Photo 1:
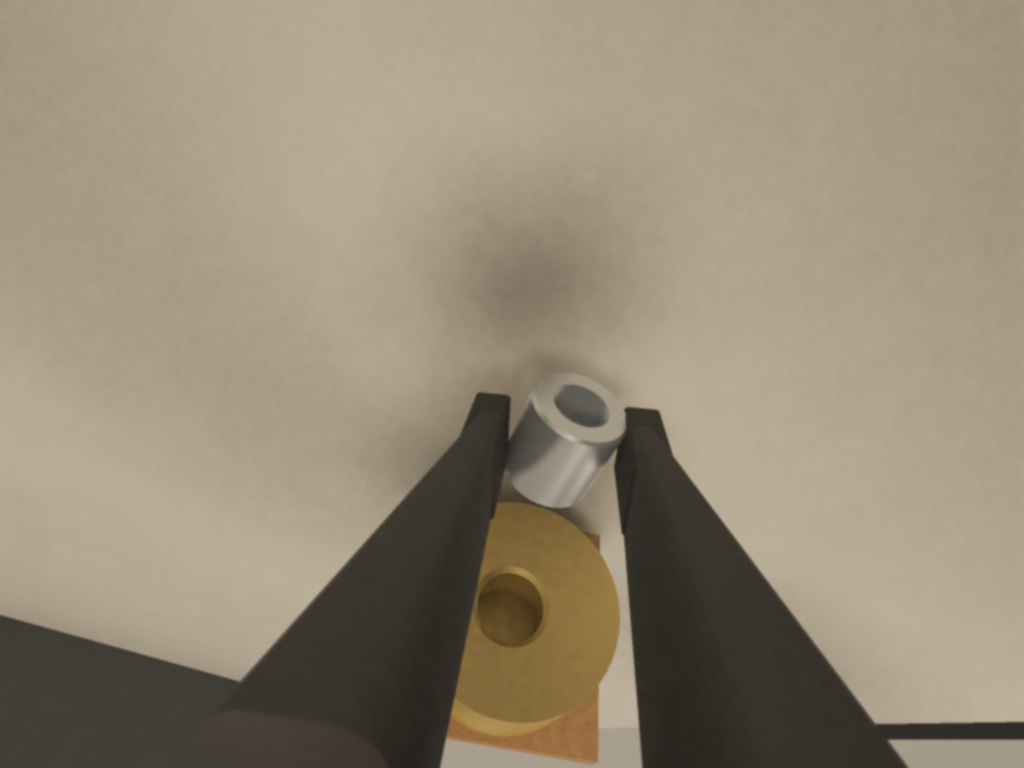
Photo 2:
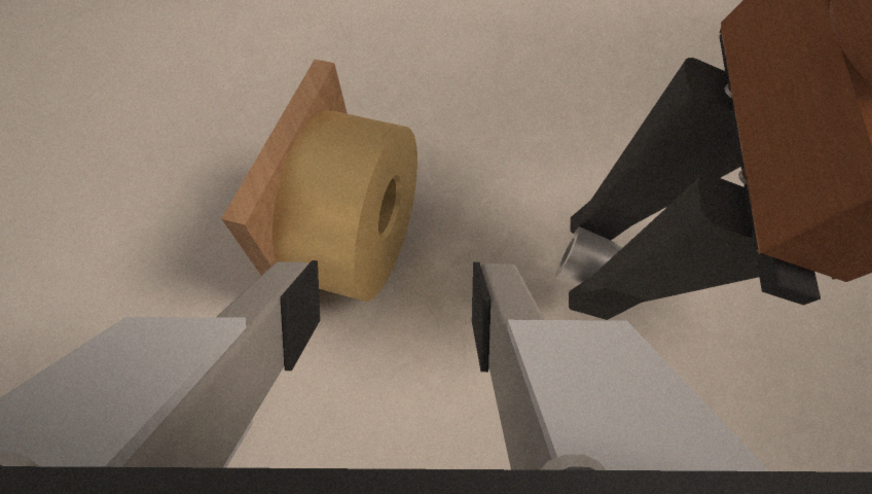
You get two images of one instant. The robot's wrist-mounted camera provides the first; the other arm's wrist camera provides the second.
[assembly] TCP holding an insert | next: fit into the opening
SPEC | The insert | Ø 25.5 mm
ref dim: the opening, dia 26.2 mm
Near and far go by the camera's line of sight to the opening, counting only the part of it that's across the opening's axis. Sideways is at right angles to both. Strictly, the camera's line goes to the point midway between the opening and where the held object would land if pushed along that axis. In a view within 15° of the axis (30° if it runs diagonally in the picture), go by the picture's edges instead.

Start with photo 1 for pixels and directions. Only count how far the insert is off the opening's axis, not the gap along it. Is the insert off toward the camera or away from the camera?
away from the camera
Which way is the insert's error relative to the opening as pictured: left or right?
Left
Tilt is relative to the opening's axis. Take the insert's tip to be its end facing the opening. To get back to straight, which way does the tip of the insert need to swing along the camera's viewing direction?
Away from the camera
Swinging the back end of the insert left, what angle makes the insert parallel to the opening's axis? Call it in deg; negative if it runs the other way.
4
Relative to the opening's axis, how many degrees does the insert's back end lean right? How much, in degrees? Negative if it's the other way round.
4
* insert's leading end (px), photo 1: (546, 468)
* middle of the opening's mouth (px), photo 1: (511, 604)
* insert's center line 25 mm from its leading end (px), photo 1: (581, 406)
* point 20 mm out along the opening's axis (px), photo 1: (520, 587)
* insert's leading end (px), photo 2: (567, 252)
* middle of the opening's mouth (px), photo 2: (390, 207)
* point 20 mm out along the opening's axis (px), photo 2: (431, 217)
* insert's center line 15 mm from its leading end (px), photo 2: (598, 265)
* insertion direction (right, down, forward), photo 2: [-0.95, -0.24, 0.17]
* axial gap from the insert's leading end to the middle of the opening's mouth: 82.3 mm
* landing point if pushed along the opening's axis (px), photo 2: (396, 210)
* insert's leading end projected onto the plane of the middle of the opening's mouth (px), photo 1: (501, 575)
